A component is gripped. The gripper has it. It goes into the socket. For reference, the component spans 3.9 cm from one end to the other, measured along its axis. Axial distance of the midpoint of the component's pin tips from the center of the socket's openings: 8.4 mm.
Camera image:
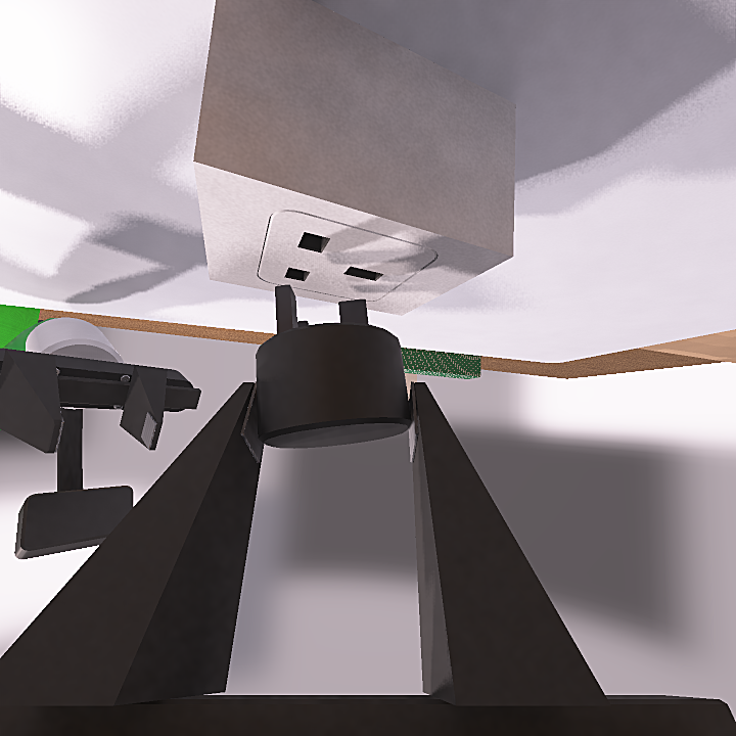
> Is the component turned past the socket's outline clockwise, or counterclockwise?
counterclockwise

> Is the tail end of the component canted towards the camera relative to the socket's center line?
yes

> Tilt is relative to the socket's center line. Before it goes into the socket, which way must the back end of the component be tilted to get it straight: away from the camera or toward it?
The back end must be tilted 11° away from the camera.

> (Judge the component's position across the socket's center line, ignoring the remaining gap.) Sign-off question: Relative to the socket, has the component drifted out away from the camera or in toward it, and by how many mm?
Out away from the camera, 8.0 mm

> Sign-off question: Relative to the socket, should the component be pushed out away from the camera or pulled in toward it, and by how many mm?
In toward the camera, 8.0 mm

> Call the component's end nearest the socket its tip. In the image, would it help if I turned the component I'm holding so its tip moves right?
Yes

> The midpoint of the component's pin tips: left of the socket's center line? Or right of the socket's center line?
left

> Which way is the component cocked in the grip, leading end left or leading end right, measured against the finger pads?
left

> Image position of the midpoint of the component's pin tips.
[327, 305]

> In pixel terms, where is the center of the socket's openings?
[338, 268]

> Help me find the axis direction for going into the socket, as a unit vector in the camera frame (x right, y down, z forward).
[0.06, -0.99, 0.12]

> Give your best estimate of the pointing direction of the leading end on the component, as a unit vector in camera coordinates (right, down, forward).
[-0.12, -0.95, 0.28]

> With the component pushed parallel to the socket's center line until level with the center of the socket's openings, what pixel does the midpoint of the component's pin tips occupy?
[329, 278]

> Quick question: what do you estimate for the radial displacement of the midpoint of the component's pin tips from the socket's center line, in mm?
8.4
